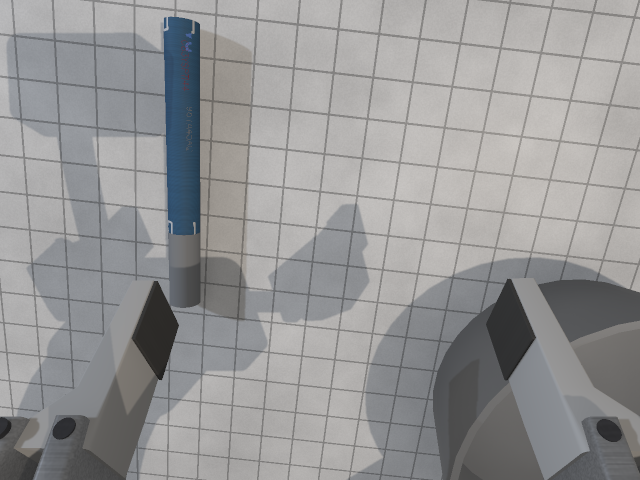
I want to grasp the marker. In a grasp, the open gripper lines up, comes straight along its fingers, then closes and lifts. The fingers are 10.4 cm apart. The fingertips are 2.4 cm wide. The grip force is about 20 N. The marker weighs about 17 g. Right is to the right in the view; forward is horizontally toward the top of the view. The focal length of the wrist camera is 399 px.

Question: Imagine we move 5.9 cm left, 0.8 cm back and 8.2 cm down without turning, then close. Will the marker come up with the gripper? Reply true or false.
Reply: true

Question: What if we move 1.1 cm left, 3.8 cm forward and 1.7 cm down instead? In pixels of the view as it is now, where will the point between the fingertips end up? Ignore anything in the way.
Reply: (297, 178)

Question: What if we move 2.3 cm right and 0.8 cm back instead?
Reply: (401, 327)
